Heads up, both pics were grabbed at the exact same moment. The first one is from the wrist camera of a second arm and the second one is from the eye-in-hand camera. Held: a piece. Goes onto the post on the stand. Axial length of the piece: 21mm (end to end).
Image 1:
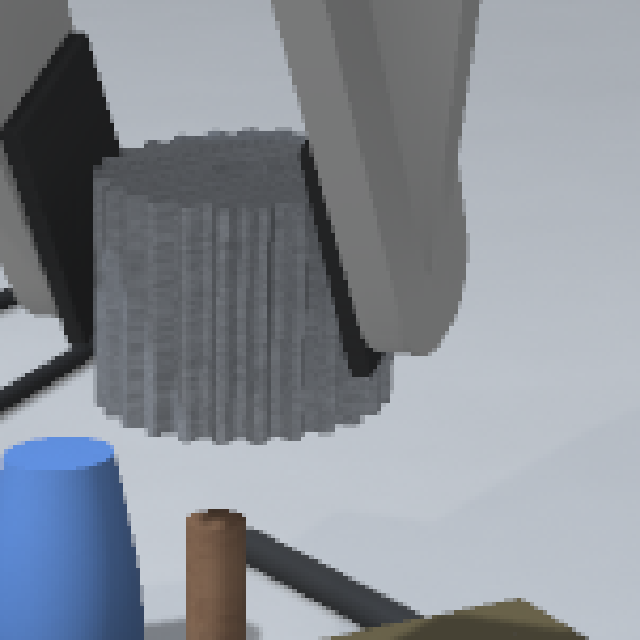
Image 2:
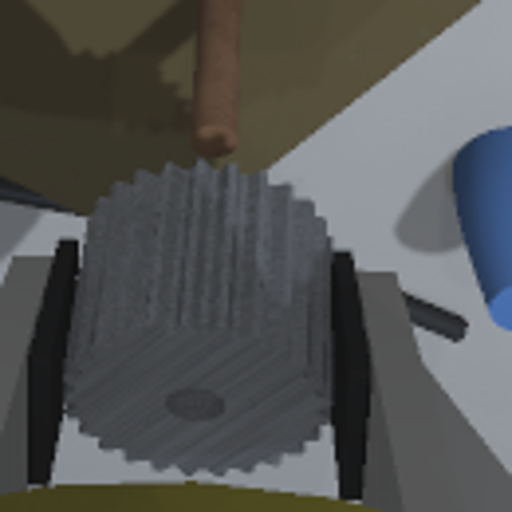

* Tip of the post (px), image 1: [215, 518]
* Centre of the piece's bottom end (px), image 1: [242, 394]
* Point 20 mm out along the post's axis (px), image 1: [213, 310]
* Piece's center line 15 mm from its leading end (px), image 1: [245, 235]
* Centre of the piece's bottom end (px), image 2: [208, 242]
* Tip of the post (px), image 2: [214, 141]
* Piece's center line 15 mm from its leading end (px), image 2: [199, 354]
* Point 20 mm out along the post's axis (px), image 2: [208, 282]
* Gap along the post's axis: 11 mm
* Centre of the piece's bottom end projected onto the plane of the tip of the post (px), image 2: [211, 172]
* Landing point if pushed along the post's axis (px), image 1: [243, 501]
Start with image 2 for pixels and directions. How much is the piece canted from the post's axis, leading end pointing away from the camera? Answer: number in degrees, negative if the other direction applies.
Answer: 1
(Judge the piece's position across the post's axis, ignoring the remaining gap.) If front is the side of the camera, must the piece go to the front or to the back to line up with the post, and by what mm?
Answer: To the front, 6 mm.
